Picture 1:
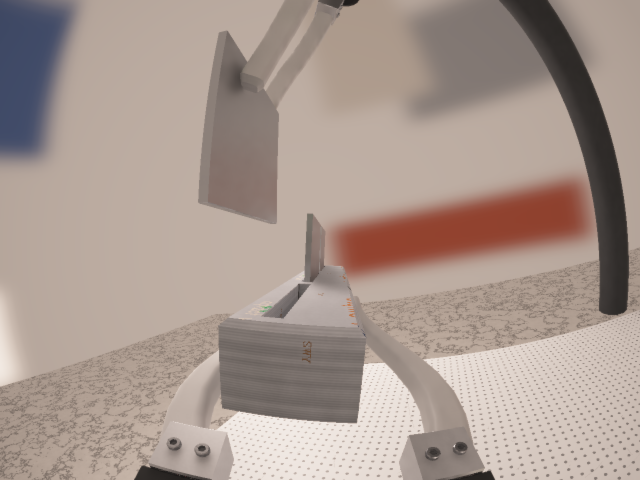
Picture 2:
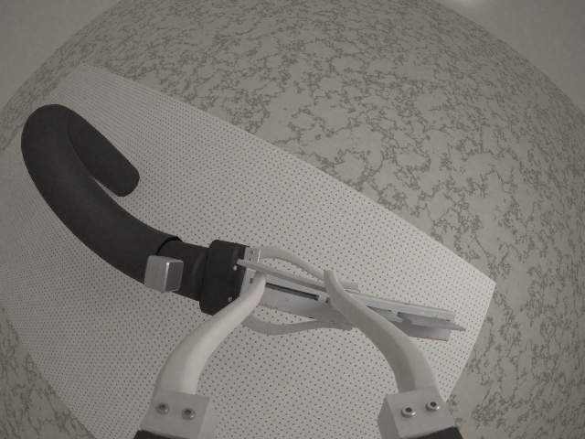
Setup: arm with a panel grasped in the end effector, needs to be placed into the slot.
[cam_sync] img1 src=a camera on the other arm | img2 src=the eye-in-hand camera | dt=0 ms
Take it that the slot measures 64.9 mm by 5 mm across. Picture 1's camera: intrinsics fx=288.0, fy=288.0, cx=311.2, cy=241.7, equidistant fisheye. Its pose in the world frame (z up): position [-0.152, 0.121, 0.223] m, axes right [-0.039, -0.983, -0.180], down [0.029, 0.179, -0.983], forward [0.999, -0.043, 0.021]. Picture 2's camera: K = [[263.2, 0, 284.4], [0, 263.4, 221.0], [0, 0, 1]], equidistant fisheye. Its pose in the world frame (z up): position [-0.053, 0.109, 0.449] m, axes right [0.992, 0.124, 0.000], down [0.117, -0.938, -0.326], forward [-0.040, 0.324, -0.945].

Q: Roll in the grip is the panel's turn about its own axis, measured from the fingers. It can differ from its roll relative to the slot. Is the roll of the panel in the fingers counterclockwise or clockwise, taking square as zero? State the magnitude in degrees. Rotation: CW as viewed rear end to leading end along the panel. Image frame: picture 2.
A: 18 deg clockwise
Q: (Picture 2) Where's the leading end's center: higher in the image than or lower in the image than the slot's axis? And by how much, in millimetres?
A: 17 mm higher
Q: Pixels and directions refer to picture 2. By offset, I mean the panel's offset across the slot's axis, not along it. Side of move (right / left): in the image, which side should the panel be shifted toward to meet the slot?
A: Left
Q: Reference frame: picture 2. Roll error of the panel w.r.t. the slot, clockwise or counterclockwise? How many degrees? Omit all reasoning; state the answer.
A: 3 deg clockwise
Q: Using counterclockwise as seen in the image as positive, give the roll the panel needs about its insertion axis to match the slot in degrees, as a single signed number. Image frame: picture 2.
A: 3
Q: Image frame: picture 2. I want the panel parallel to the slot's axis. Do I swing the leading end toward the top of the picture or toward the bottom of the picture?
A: up
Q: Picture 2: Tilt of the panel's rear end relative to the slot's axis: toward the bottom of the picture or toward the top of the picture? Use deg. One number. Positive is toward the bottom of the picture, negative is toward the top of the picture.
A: -3
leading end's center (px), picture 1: (248, 216)
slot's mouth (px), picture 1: (294, 295)
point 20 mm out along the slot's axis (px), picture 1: (296, 235)
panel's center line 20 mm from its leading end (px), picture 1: (250, 161)
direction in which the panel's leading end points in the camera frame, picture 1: [0.00, 1.00, -0.02]
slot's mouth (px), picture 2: (283, 289)
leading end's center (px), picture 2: (287, 274)
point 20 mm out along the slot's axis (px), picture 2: (282, 293)
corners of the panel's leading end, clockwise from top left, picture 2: (251, 260), (325, 283), (324, 287), (250, 263)
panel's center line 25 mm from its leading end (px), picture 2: (287, 275)
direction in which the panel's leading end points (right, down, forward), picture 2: [0.03, 0.16, 0.99]
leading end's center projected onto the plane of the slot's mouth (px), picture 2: (288, 271)
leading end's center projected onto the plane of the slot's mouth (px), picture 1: (245, 291)
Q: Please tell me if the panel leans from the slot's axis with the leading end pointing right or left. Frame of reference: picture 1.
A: right
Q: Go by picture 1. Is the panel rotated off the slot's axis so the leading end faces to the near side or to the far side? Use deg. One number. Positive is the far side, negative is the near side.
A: -1
